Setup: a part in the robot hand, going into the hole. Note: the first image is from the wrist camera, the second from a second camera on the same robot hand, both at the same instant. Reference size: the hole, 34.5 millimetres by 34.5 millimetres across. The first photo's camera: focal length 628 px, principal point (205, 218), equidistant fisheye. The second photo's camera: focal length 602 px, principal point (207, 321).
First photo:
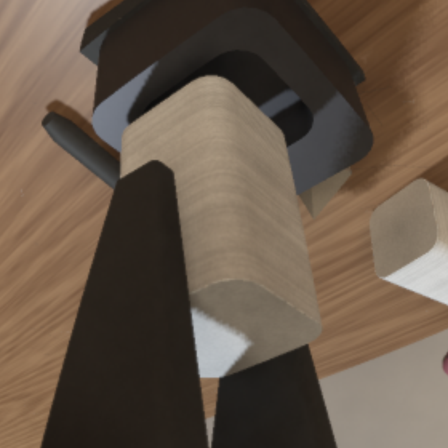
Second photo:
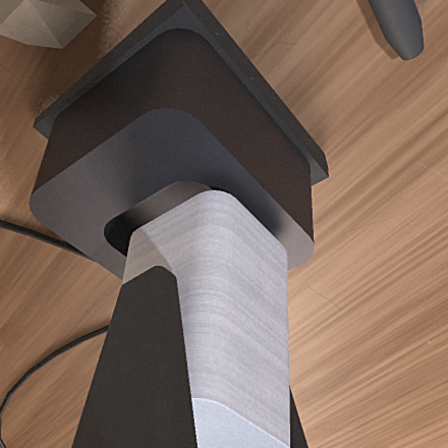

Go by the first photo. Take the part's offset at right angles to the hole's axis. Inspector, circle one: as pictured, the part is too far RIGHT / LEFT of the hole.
Left

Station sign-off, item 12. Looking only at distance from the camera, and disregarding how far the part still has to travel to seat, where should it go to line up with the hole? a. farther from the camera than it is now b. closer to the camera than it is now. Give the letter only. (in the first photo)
b

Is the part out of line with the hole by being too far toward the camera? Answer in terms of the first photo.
No
